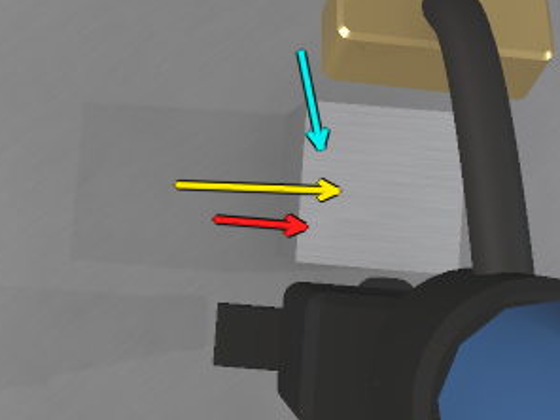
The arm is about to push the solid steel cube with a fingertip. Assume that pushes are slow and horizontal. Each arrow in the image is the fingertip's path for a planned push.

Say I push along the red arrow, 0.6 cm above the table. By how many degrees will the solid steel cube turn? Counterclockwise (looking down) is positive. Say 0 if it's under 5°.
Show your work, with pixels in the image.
The push goes from (216, 219) to (303, 226).
In the image, it goes mostly right.
The center of mass is at (365, 189). Projected to the push's height, it's at (354, 190).
The push's line passes below the center of mass.
Pushing right, below the center of mass, turns it counterclockwise.
Answer: 10
